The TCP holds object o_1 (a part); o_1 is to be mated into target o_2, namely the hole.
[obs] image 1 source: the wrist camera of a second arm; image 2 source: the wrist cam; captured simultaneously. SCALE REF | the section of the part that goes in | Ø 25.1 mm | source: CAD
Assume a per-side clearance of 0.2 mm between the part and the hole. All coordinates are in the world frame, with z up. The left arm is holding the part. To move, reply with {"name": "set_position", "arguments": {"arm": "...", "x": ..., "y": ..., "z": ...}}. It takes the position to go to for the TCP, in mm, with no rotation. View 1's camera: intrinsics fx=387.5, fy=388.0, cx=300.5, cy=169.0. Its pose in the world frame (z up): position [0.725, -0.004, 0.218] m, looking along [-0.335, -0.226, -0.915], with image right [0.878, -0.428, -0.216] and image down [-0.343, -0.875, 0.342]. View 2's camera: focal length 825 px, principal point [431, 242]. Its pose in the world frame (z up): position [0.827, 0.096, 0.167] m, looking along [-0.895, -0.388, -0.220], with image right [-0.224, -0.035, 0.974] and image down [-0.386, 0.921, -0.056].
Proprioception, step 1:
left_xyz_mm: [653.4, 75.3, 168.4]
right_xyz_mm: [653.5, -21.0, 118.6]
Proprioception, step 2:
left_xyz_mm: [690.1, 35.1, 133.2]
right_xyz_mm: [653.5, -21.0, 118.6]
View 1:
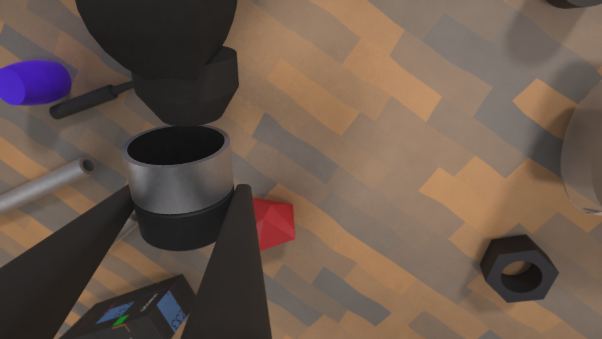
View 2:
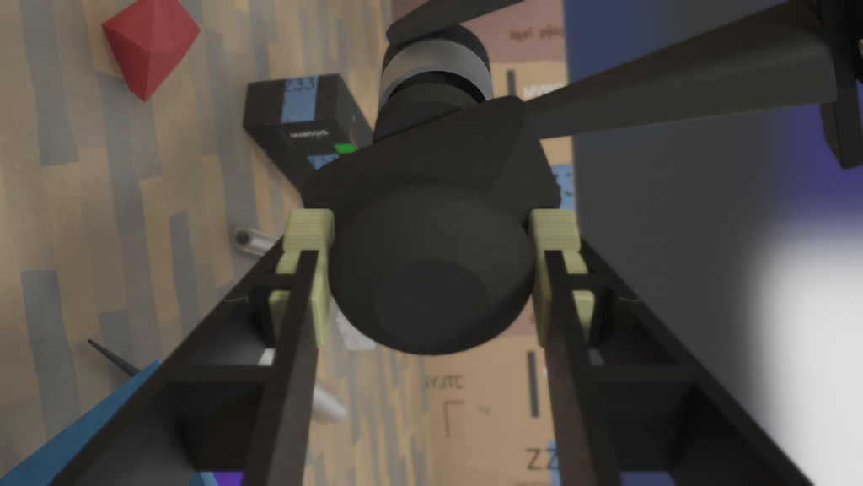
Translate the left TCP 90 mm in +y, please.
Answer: {"name": "set_position", "arguments": {"arm": "left", "x": 690.1, "y": 125.1, "z": 133.2}}
